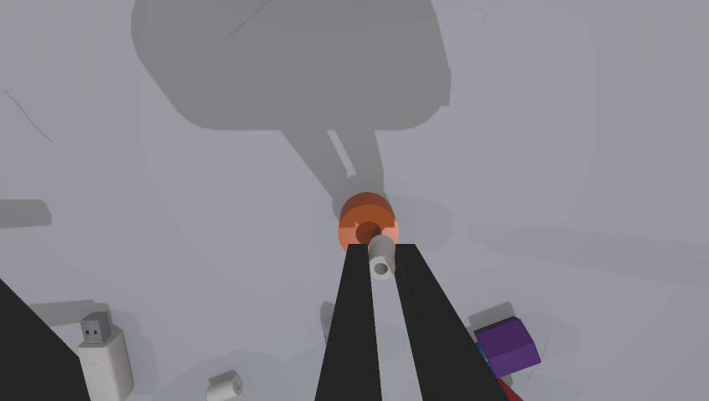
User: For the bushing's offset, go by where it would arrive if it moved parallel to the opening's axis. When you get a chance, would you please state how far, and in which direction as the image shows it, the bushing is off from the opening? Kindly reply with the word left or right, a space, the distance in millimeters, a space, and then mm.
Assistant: right 4.1 mm

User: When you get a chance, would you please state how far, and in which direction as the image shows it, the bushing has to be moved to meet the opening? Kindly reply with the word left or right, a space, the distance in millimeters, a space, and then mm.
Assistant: left 4.1 mm

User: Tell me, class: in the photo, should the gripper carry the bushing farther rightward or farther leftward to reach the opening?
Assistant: It should carry it farther leftward.

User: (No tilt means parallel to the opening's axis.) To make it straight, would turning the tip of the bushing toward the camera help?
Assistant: No

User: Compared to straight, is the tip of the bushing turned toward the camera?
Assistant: Yes

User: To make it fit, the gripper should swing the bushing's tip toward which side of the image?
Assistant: Left

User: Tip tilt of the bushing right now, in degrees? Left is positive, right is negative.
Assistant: -6°
